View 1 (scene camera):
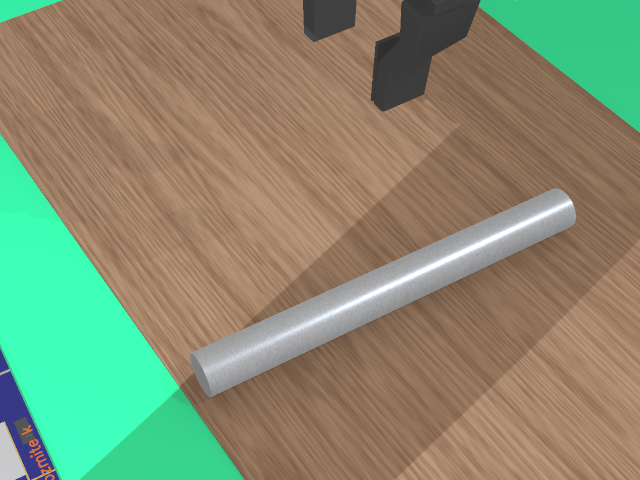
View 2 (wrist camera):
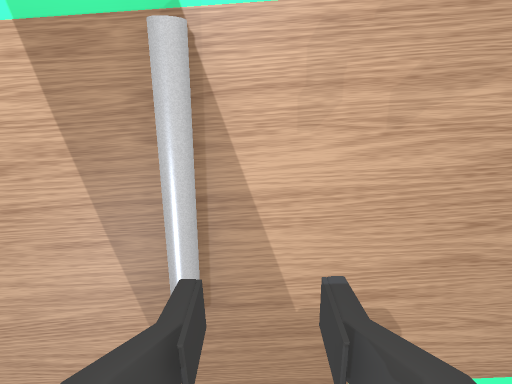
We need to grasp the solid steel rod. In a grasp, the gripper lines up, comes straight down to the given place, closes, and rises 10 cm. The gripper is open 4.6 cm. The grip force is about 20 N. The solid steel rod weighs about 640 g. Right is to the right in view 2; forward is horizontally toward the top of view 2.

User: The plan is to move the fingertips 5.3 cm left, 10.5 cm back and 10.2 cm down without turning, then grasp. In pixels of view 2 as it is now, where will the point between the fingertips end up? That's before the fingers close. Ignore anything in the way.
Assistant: [194, 324]

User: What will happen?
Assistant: It swings in the fingers, since they grip too far from its center of mass.
